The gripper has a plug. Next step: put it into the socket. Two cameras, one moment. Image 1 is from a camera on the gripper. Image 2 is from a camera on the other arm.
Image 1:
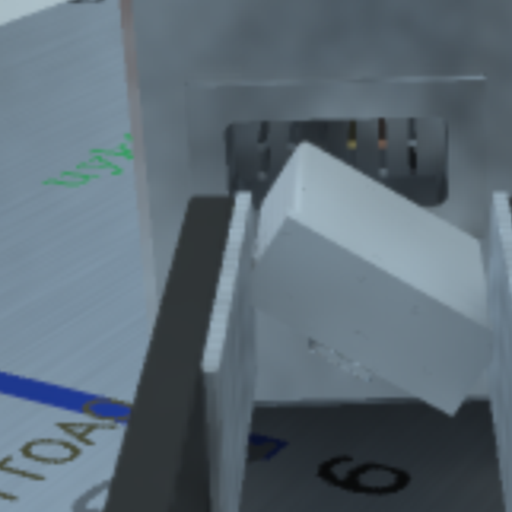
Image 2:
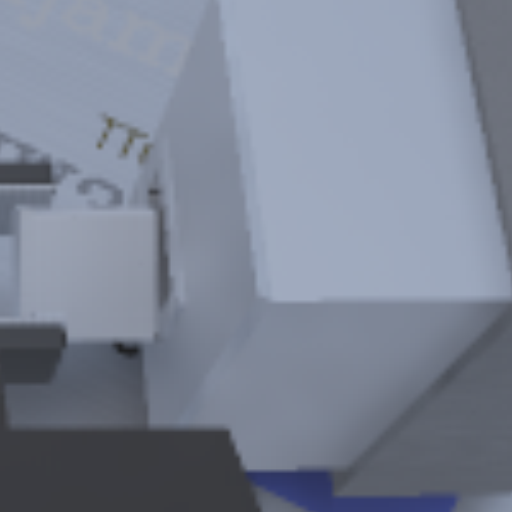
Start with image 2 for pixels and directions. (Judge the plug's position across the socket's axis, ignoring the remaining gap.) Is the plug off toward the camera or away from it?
away
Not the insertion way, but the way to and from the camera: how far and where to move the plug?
5 mm closer to the camera
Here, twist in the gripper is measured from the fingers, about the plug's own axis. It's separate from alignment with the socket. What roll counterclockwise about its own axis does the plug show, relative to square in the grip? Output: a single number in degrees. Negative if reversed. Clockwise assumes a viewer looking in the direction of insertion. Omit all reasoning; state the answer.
-32
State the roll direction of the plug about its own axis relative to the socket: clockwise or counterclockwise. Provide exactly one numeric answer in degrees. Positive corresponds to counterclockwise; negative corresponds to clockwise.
-33
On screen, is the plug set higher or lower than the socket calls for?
lower
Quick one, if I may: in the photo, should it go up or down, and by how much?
Up, 5 mm
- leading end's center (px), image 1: (371, 224)
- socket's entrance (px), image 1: (337, 164)
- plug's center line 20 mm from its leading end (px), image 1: (372, 308)
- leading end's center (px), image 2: (152, 273)
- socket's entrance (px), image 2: (159, 239)
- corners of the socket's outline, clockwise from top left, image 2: (157, 165), (171, 290), (160, 312), (147, 191)
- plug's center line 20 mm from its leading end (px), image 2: (30, 274)
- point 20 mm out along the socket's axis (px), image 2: (35, 240)
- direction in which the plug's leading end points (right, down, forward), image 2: [1.00, -0.01, 0.02]
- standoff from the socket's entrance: 0 mm
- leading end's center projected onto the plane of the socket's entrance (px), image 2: (153, 273)
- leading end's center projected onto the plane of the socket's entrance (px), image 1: (371, 223)
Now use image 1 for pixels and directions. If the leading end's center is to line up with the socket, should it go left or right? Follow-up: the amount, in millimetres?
left, 4 mm
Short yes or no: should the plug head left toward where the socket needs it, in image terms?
Yes
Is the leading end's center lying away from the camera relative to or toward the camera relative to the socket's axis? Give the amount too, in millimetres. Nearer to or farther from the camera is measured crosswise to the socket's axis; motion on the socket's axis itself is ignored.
away, 6 mm
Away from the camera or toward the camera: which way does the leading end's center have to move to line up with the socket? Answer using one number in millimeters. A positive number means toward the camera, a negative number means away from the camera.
6
